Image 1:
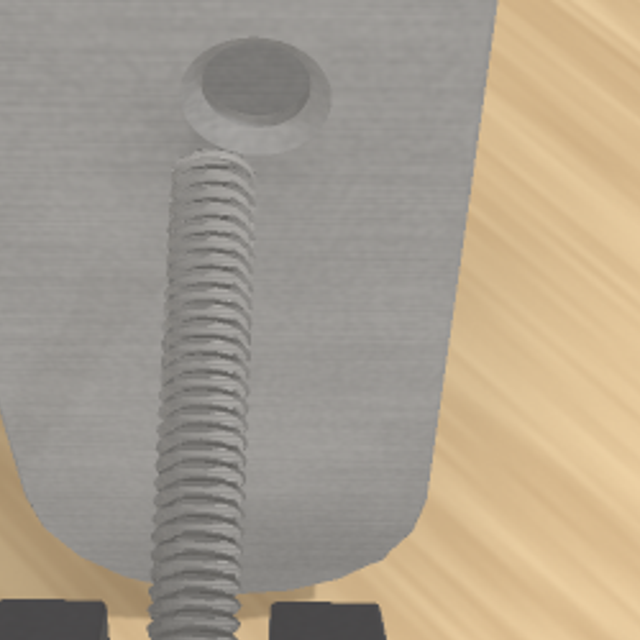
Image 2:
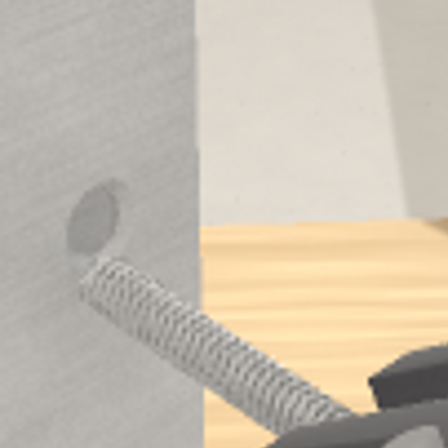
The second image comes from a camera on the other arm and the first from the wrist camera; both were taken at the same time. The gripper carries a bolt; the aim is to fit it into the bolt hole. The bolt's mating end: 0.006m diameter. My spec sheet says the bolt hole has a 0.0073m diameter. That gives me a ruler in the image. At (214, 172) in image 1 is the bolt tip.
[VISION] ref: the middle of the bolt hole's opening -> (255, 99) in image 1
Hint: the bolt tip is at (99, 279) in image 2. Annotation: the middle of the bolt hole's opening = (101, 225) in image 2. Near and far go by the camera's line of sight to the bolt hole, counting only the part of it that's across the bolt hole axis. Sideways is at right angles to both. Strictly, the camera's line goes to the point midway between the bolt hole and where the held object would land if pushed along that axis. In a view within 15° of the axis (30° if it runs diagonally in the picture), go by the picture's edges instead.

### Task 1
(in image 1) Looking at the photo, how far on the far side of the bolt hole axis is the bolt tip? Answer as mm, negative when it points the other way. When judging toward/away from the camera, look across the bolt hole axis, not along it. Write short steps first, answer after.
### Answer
Image 1: tip at (214, 172), bolt hole at (255, 99)
Image 2: tip at (99, 279), bolt hole at (101, 225)
Let g be the gap along the axis, d the offset away from image 1's camera, and s the offset to the right in image 1
s ≈ -2.6 mm
In image 1 it looks 4.8 mm out along the axis: 0.7 g + 0.71 d + 0.01 s = 4.8
In image 2 it looks 4.9 mm across the axis (down is positive): 0.84 d - 0.54 s = 4.9
Solving: g = 2.7 mm, d = 4.2 mm
So: 4.2
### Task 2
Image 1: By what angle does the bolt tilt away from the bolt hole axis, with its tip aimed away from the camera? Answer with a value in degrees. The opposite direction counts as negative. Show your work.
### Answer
Tip at (214, 172)
30 mm back along its center line: (195, 590)
If it were straight, that would be at (197, 557)
The difference has a component of 38.6 px away from the camera
At about 7.92 px/mm, that's 38.6 / 7.92 = 4.9 mm
Its back end leans asin(4.9 / 30) = 9° that way, so its tip points towards the camera
So: -9
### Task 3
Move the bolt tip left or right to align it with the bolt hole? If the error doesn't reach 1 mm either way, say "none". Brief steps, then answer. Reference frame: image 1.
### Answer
Tip at (214, 172), bolt hole at (255, 99)
Gap along the axis ≈ 2.6 mm
Pushed straight in, it lands at (215, 143)
Its miss has a component of 38.5 px left
Scale that way ≈ 14.84 px/mm
Offset = 38.5 / 14.84 = 2.6 mm
So: Right
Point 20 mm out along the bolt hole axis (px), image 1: (247, 345)
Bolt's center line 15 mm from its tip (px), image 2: (202, 348)
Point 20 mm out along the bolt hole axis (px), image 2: (241, 285)
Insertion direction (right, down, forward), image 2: [-0.78, -0.14, 0.61]
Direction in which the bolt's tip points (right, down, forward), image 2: [-0.76, -0.30, 0.58]
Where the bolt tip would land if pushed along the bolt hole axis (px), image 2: (82, 271)
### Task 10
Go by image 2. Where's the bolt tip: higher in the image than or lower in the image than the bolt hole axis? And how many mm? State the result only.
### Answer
4.9 mm lower
